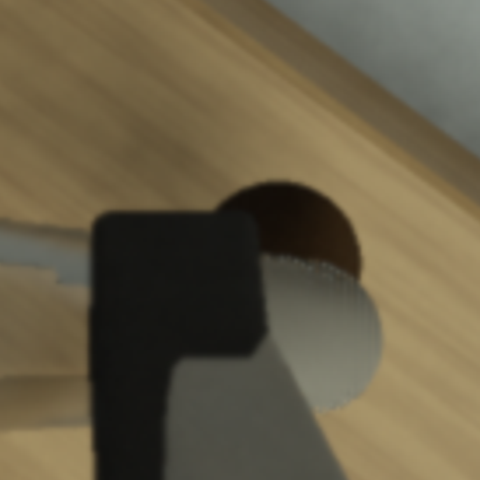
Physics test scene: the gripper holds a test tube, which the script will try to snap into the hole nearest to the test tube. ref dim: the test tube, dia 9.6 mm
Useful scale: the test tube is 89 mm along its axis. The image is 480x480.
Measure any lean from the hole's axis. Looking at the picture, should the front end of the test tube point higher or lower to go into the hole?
higher
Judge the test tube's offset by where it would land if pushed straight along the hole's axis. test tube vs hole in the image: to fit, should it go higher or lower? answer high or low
high
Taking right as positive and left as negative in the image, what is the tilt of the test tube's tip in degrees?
18.6°
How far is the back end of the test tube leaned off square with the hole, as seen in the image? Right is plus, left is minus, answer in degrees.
-18.6°
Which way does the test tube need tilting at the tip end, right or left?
Left
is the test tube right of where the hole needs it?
yes
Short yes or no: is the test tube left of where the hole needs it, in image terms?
No
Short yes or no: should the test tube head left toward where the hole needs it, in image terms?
Yes
